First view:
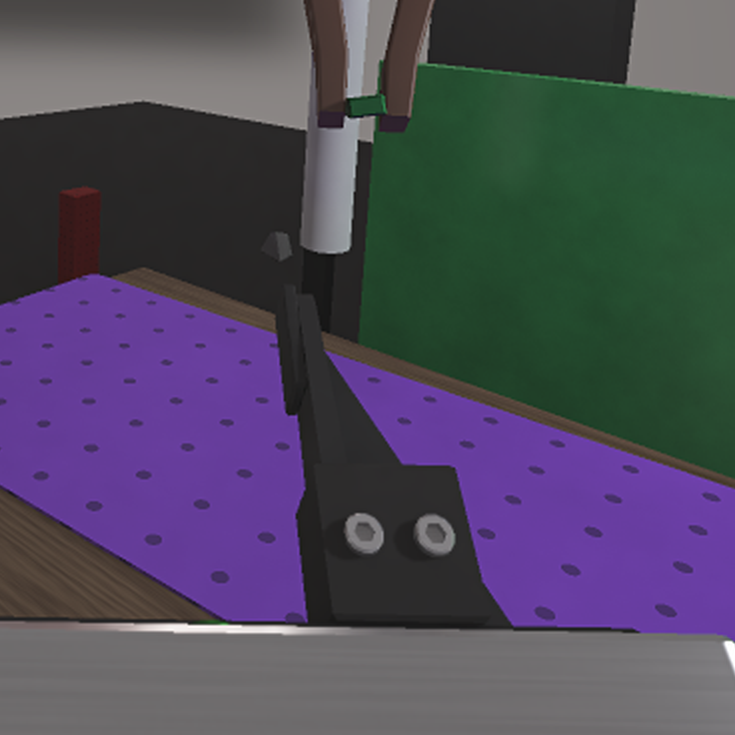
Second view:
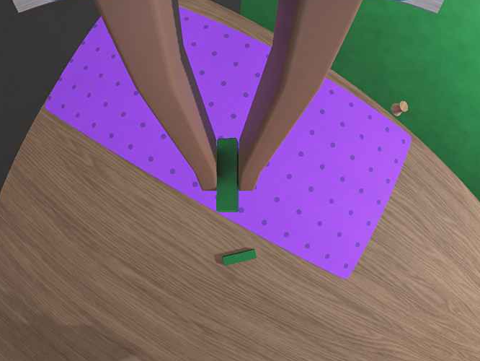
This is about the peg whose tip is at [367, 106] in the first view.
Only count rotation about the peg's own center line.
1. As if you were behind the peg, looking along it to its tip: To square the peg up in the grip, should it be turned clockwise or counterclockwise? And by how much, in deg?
12° counterclockwise

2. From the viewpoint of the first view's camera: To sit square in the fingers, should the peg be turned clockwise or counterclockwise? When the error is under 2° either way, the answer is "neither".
clockwise

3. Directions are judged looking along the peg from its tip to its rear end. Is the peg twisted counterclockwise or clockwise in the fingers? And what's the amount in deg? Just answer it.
12° counterclockwise

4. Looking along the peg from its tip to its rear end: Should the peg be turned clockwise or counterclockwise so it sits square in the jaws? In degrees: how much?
12° clockwise
